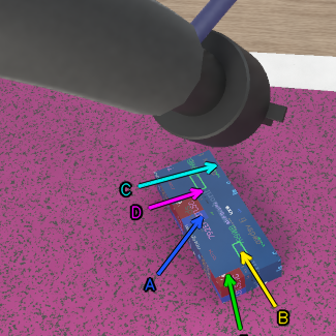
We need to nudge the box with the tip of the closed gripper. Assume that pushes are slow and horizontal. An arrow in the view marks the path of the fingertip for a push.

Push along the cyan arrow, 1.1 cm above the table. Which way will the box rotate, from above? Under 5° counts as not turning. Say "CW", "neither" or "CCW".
CW
